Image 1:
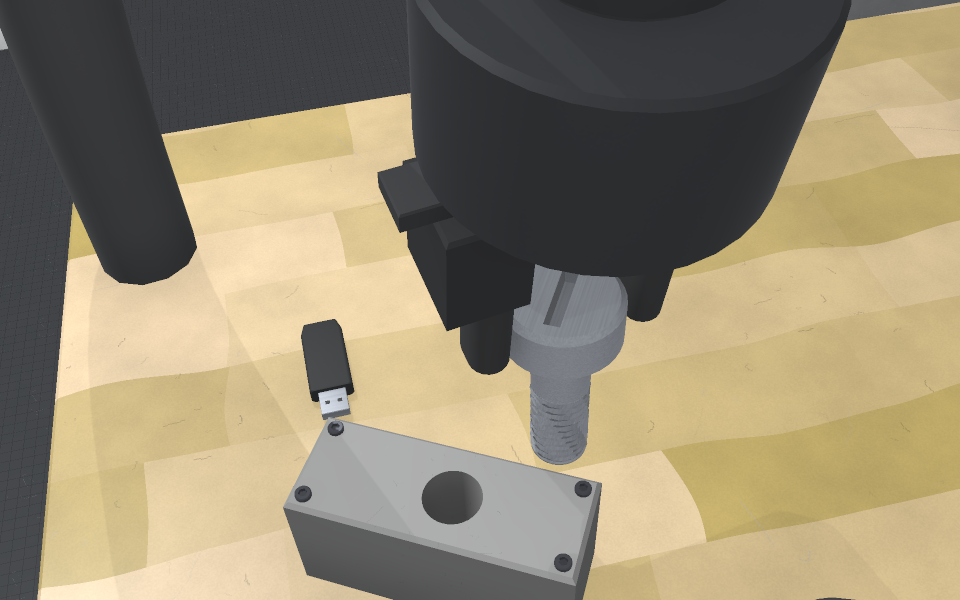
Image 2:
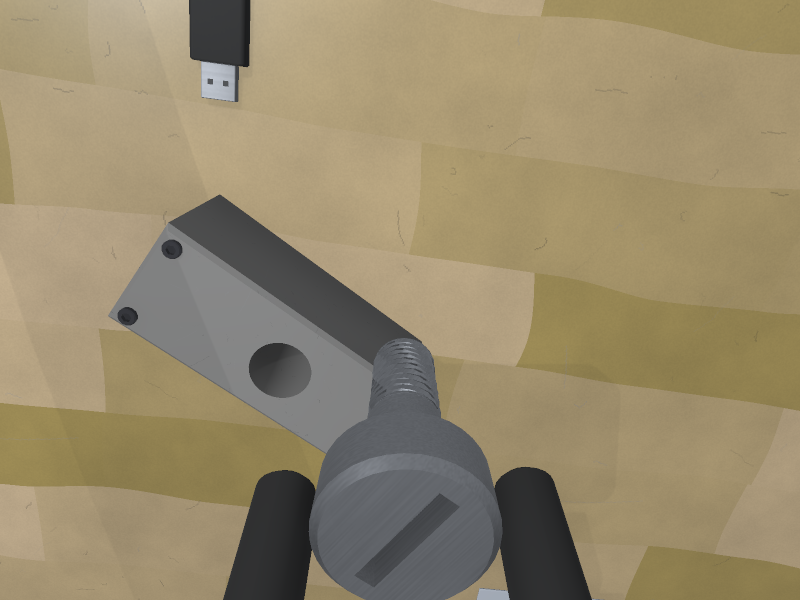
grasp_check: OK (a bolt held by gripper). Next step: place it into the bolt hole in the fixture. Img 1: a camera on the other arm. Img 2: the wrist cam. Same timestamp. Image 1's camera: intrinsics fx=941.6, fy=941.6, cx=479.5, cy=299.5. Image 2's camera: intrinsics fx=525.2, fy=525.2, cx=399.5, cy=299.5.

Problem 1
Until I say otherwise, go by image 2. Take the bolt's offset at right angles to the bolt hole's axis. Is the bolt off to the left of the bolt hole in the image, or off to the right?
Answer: It's off to the right.
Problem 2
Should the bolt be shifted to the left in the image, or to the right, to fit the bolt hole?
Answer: It should be shifted to the left.
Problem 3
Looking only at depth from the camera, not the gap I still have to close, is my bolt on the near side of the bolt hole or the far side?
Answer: It's on the near side.
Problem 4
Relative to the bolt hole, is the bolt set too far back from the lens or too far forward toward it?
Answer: Too far forward toward the lens, 13.4 mm.
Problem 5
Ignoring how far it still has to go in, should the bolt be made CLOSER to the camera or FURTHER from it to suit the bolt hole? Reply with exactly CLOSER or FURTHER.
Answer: FURTHER
